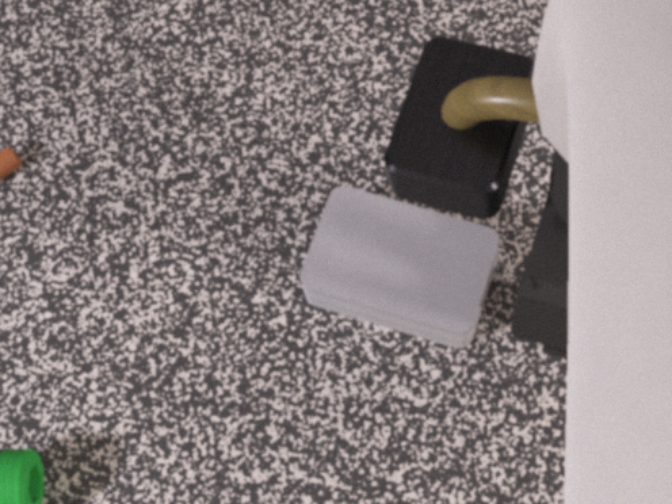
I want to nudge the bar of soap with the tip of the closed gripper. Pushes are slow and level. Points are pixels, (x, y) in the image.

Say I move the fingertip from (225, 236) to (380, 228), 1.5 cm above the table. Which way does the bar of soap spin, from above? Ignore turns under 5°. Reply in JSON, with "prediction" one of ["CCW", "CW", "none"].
{"prediction": "CW"}
